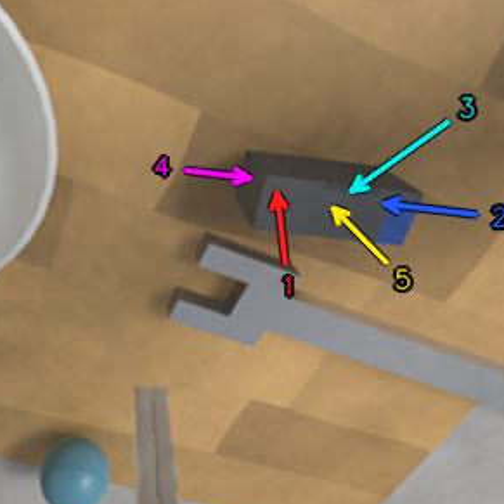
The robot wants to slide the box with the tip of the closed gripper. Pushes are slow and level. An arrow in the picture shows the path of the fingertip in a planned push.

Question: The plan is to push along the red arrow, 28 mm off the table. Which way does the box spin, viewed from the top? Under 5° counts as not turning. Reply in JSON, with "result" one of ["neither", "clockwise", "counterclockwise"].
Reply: {"result": "clockwise"}
